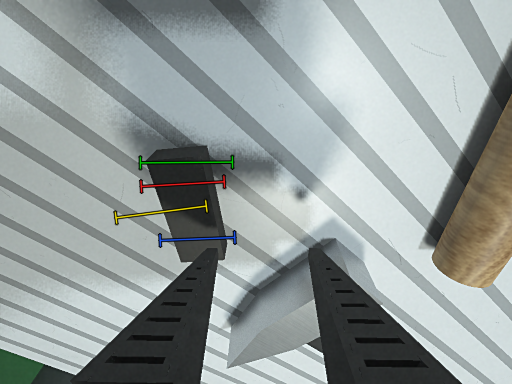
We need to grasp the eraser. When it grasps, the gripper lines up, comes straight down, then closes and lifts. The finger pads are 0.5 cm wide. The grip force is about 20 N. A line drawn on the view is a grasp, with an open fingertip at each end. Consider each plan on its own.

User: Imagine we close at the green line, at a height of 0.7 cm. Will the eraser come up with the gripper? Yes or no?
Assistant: Yes

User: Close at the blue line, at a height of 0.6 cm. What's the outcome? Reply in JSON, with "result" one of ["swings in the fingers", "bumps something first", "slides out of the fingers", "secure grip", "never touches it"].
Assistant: {"result": "secure grip"}

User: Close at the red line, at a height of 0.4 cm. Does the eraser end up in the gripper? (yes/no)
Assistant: yes
